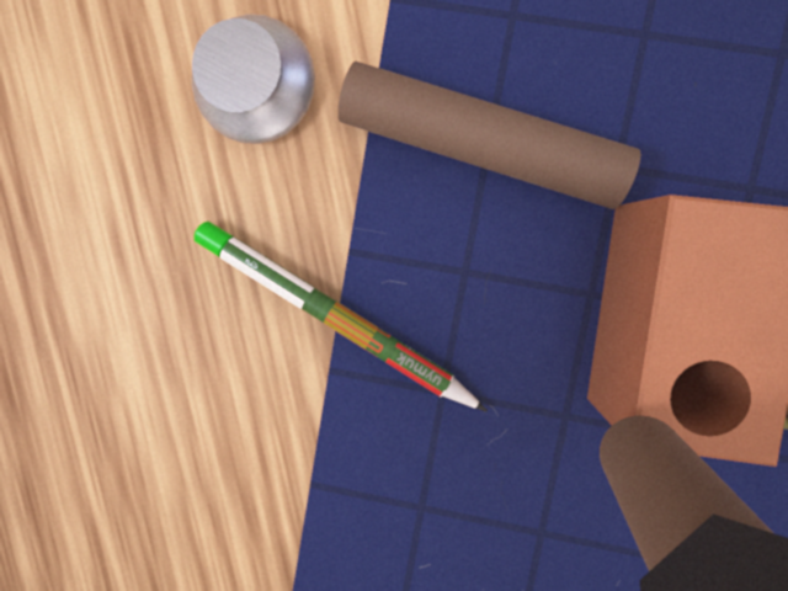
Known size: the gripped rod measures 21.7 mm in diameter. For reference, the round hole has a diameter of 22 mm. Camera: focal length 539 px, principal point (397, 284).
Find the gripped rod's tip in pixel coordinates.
(641, 455)

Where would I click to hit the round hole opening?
(710, 398)

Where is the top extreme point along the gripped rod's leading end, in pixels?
(642, 415)

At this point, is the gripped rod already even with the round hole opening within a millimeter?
No

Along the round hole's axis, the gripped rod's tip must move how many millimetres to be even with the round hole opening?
10 mm

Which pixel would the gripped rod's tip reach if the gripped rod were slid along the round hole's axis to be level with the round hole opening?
(629, 441)

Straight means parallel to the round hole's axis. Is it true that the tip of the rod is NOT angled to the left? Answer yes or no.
yes

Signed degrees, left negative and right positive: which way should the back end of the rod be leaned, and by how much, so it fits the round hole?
+6.8°

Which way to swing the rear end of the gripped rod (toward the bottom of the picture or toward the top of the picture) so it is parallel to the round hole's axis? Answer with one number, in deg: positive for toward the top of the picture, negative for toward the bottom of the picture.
-2.0

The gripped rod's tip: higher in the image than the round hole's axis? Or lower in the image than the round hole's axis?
Lower

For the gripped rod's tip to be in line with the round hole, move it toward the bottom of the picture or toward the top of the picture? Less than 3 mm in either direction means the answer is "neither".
Up
